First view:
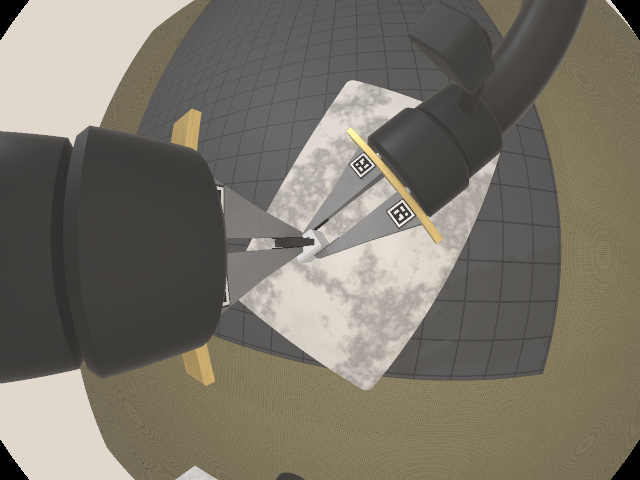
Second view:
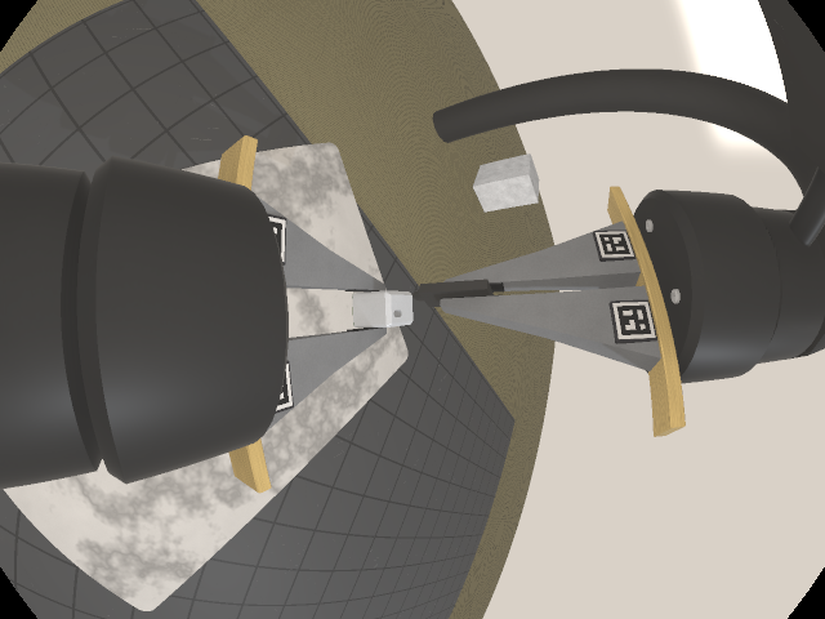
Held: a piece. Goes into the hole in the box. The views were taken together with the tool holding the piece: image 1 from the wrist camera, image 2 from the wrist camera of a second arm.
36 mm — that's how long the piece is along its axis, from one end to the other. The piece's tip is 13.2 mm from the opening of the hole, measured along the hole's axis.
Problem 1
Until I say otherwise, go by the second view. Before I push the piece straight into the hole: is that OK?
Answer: Not yet. Swing the piece's rear end 2° nearer to the camera, pivoting on its leading end. Twist it 30° anticlockwise, as seen from its rear end. Shift the piece 7.9 mm toward the bottom of the picture and 6.3 mm further from the camera. Then push it straight in.
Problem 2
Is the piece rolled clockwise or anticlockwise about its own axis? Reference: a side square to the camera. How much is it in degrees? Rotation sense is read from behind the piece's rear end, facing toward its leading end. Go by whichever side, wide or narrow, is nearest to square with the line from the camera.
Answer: Unclear from this view: probably between 37° clockwise and 7° anticlockwise. A closer look or another angle would help.
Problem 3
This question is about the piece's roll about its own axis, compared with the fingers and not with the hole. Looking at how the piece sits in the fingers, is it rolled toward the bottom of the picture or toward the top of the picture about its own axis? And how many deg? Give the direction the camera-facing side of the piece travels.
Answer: Hard to tell from this view: probably between 7° up and 25° down. I'd look again from closer, or from another side.
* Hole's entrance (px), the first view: (306, 240)
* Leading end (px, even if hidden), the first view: (310, 242)
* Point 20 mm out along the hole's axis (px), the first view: (294, 238)
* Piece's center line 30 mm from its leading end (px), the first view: (287, 242)
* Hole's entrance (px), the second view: (397, 313)
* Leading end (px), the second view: (414, 296)
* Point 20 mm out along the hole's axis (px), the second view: (434, 312)
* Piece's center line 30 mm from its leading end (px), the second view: (477, 293)
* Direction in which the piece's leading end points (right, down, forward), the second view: [-0.89, 0.03, 0.45]
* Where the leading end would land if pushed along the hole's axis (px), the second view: (390, 297)
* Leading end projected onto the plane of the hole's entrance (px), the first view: (317, 243)
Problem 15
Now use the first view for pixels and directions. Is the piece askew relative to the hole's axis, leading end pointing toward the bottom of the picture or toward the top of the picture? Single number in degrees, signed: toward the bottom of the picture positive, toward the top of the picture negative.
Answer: -1
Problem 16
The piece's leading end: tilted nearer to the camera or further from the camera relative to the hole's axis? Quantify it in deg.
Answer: Nearer, 2°
